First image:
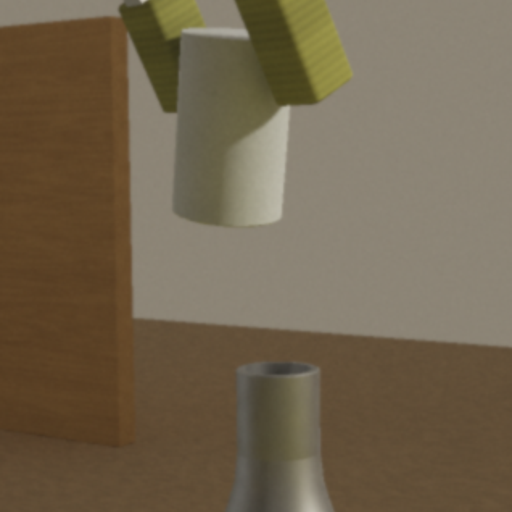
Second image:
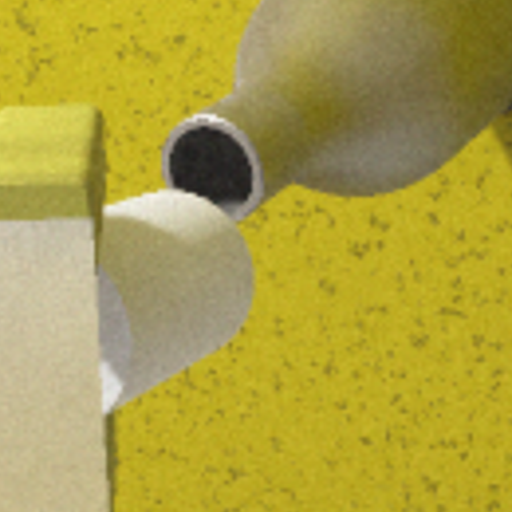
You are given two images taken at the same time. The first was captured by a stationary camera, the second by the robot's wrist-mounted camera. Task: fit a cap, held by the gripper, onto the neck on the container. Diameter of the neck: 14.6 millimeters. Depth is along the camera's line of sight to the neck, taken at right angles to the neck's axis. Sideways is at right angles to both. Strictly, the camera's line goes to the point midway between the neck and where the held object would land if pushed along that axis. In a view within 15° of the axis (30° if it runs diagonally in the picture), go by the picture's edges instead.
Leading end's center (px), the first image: (226, 213)
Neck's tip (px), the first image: (277, 368)
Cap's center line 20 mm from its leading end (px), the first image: (234, 95)
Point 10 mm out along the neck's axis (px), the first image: (276, 311)
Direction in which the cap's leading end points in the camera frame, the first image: [-0.06, 0.97, 0.25]
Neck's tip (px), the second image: (210, 172)
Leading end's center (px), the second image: (175, 274)
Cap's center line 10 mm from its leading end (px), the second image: (135, 292)
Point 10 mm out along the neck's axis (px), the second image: (172, 196)
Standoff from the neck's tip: 27.5 mm
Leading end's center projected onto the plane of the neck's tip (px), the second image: (280, 195)
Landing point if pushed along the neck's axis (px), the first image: (228, 374)

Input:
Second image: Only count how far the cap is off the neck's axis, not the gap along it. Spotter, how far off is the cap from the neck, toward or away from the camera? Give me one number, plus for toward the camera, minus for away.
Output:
+6.5 mm

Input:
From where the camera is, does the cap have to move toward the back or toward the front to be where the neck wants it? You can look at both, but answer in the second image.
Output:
back

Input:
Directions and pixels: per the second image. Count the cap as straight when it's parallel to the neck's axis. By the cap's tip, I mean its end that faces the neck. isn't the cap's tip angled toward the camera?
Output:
no

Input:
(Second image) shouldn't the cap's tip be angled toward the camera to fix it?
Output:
yes

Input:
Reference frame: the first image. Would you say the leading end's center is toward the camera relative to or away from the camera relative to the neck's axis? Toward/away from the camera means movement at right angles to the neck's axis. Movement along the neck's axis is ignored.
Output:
Toward

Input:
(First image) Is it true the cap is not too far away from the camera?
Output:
Yes

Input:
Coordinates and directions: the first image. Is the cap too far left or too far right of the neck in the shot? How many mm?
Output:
Left, 8.5 mm

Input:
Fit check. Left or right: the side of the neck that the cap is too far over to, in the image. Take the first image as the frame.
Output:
Left

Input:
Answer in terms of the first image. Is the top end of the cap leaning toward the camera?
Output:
Yes
